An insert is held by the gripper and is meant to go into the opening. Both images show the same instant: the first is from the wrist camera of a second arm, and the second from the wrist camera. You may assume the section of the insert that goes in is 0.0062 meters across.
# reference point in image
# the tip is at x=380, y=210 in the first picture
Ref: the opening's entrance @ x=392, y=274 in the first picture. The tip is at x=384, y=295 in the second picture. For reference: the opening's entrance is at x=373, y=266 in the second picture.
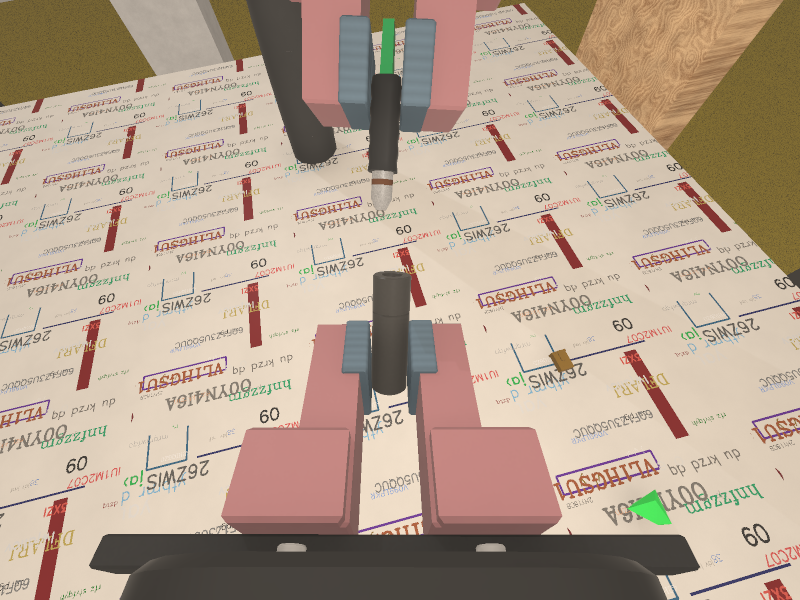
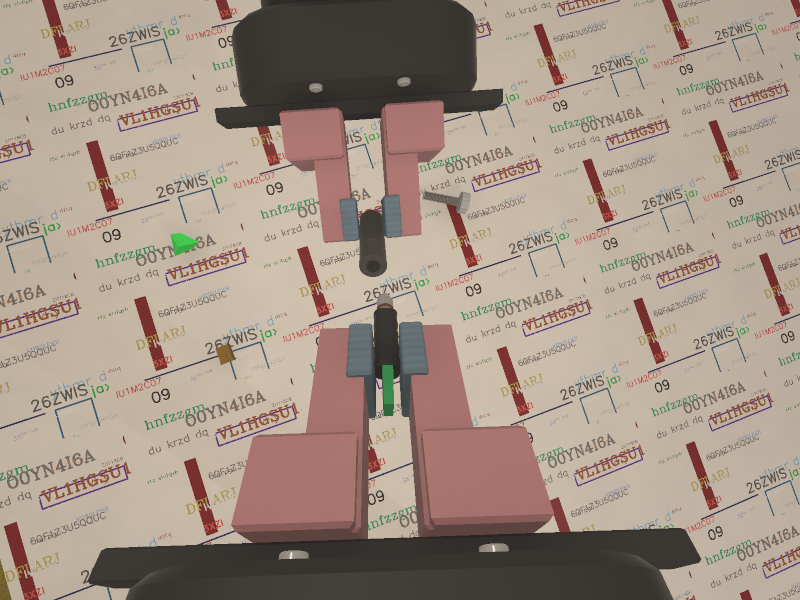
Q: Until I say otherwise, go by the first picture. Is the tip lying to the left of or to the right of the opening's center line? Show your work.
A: Tip at x=380, y=210, opening at x=392, y=274
Gap along the axis ≈ 19.5 mm
Pushed straight in, it lands at x=379, y=274
Its miss has a component of 12.7 px to the left
Scale that way ≈ 3.19 px/mm
Offset = 12.7 / 3.19 = 4.0 mm
=> Left
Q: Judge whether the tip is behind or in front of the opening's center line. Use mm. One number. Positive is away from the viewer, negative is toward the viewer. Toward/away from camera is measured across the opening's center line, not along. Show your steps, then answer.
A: The first picture: tip at x=380, y=210, opening at x=392, y=274
The second picture: tip at x=384, y=295, opening at x=373, y=266
Let g be the gap along the axis, d the offset away from the first picture's camera, and s the offset to the right in the first picture
s ≈ -4.0 mm
In the first picture it looks 19.0 mm out along the axis: 0.98 g + 0.2 d = 19.0
In the second picture it looks 11.4 mm out along the axis: 0.61 g + 0.79 d + 0.03 s = 11.4
Solving: g = 19.5 mm, d = -0.5 mm
=> -0.5
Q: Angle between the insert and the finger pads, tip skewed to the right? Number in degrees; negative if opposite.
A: 0
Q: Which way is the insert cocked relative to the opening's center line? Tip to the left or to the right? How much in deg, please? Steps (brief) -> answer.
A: Tip at x=380, y=210
30 mm back along its center line: x=386, y=98
If it were straight, that would be at x=383, y=96
The difference has a component of 2.9 px to the right
At about 3.64 px/mm, that's 2.9 / 3.64 = 0.8 mm
Its tail end leans asin(0.8 / 30) = 2° that way, so its tip points to the left
=> Left, 2 degrees
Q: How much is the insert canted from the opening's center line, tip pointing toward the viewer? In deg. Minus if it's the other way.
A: 2
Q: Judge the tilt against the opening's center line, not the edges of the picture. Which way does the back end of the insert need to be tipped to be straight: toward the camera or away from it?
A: The back end needs to be tipped toward the camera.
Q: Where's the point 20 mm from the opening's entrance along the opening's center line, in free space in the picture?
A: x=394, y=208
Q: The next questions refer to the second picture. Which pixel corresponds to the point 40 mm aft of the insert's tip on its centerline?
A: x=387, y=388
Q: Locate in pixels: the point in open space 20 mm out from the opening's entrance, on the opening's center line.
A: x=374, y=298
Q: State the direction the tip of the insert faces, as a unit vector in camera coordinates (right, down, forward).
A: [-0.02, -0.71, 0.71]
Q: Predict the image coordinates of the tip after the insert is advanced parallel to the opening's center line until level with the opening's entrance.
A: x=382, y=265
